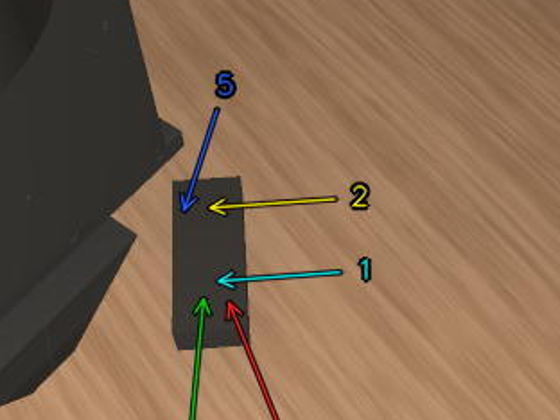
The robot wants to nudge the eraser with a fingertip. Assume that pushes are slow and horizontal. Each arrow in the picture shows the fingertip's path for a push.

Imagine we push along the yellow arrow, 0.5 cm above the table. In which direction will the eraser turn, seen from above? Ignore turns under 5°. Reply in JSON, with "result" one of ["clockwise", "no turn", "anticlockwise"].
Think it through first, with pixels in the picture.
The push goes from (335, 199) to (210, 207).
In the picture, it goes mostly left.
The center of mass is at (210, 260).
The push's line passes above the center of mass.
Pushing left, above the center of mass, turns it counterclockwise.
Answer: {"result": "anticlockwise"}
